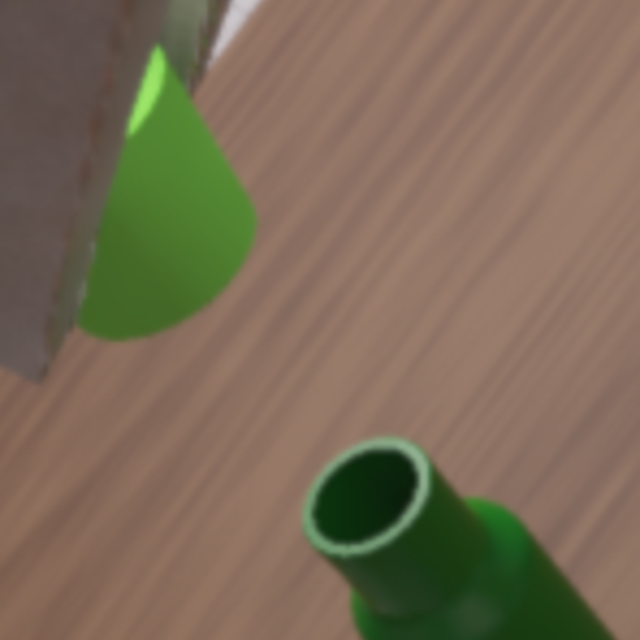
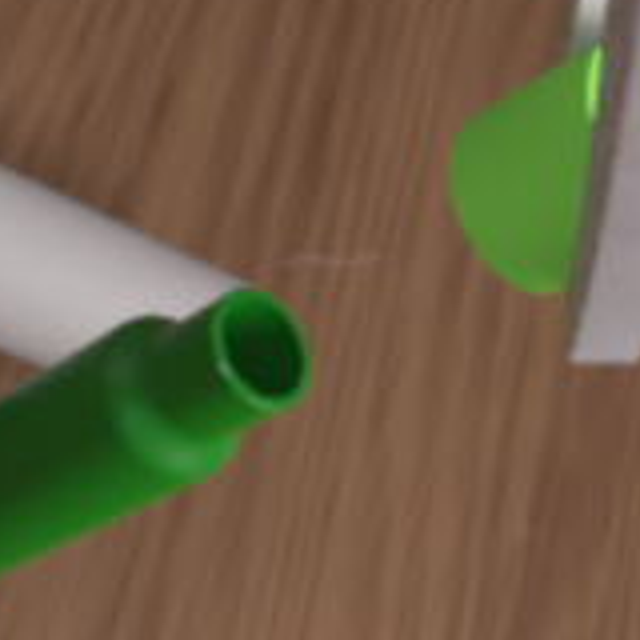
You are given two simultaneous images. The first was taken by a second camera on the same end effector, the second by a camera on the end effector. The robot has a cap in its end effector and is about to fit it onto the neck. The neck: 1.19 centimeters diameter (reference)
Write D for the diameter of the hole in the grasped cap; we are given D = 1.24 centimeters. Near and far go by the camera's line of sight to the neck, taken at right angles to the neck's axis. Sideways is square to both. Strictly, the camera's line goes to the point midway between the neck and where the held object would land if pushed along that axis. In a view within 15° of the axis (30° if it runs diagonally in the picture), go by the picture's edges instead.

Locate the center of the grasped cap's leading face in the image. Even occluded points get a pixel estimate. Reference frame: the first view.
[161, 262]

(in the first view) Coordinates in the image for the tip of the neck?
[364, 496]

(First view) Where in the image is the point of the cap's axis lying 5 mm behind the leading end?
[129, 214]

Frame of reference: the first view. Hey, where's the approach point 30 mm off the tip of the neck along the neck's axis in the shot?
[173, 280]

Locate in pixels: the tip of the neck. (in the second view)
[263, 347]

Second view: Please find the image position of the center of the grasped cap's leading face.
[518, 202]

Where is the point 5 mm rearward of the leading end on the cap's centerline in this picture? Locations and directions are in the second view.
[563, 179]

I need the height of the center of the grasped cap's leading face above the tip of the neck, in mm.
32.4 mm

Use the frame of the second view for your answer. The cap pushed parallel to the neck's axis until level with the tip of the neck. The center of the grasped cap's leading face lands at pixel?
[257, 343]

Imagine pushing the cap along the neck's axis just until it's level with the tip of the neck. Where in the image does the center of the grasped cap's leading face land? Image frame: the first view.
[370, 498]

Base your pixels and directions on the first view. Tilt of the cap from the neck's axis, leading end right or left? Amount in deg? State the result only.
left, 6°

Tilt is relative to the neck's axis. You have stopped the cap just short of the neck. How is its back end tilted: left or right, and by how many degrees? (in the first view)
Right, 6°

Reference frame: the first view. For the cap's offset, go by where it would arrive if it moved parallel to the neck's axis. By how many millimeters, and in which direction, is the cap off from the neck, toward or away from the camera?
0.7 mm toward the camera

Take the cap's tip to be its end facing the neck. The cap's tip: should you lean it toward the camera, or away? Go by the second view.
toward
